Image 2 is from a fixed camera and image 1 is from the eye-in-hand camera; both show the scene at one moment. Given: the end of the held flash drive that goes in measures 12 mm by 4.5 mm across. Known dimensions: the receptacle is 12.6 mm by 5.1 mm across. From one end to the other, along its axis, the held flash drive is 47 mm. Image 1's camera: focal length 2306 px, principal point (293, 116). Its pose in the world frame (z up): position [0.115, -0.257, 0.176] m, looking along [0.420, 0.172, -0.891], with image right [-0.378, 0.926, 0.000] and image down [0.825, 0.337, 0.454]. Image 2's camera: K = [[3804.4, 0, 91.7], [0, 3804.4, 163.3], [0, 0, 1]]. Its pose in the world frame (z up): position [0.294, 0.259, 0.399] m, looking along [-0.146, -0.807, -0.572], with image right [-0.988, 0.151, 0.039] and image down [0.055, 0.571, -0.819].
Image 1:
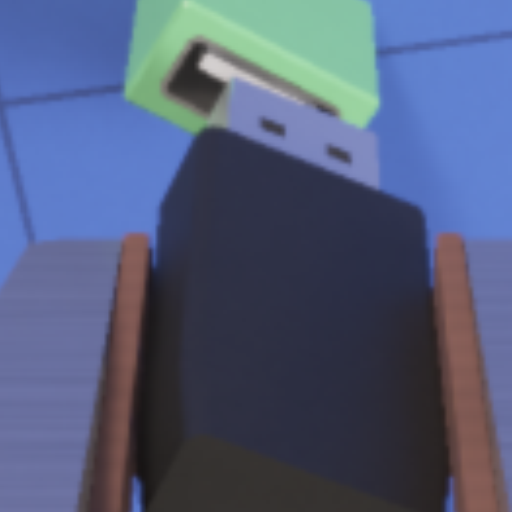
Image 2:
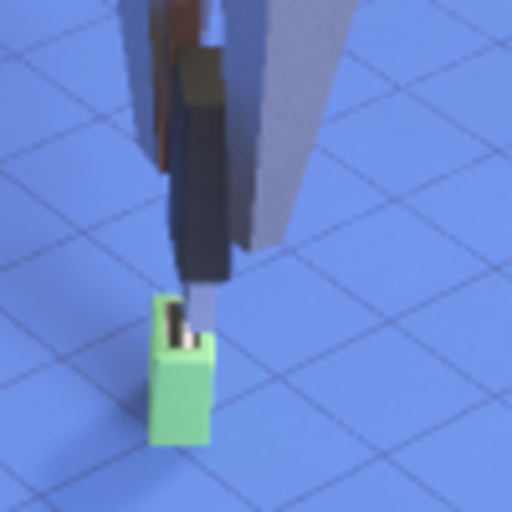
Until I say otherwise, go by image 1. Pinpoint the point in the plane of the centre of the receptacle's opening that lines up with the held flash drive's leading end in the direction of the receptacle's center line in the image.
(292, 97)
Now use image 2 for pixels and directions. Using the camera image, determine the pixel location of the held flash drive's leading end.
(196, 311)
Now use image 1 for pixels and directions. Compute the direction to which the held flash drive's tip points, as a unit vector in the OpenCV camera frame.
[0.00, -0.48, 0.88]
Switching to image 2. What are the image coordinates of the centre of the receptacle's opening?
(183, 325)
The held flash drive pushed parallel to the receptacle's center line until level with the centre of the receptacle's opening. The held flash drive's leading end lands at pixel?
(195, 335)
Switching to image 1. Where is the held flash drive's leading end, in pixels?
(292, 127)
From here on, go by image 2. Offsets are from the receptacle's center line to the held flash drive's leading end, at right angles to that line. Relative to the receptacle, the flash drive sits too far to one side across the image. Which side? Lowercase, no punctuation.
right
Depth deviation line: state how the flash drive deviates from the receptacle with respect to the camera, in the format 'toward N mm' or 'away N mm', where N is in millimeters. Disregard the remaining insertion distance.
toward 2.4 mm
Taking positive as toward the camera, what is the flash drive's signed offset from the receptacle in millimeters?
+2.4 mm
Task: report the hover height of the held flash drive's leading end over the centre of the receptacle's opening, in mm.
4.9 mm
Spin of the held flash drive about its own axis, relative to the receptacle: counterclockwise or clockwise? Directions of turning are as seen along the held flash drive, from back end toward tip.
Counterclockwise
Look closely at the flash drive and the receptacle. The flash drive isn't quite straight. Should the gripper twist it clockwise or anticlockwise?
clockwise
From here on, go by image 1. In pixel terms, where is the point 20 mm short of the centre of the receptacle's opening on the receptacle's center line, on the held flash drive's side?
(246, 231)
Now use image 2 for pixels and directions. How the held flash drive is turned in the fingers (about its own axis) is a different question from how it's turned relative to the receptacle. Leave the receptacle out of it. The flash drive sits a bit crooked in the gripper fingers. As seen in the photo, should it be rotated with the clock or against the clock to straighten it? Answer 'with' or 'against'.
against
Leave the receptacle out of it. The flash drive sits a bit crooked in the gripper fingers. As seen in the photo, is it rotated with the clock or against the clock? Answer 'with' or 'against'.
with
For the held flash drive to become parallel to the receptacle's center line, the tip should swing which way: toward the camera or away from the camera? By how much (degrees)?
Toward, 1°
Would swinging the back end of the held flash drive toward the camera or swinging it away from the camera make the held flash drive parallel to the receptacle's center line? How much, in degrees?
Away, 1°
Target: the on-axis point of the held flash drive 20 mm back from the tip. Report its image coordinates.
(200, 213)
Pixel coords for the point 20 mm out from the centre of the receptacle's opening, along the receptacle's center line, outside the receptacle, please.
(189, 227)
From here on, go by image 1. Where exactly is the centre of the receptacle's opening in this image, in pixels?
(251, 102)
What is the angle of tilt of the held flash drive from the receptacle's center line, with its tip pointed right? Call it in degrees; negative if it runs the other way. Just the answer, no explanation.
0
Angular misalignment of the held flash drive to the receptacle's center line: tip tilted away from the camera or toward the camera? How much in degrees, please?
Toward, 2°
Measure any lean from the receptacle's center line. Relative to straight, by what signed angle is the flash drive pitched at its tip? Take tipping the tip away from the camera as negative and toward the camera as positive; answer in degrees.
+2°
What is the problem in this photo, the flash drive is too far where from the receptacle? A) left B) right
B
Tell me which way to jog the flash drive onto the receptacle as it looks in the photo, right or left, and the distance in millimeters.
Left, 3.1 millimeters
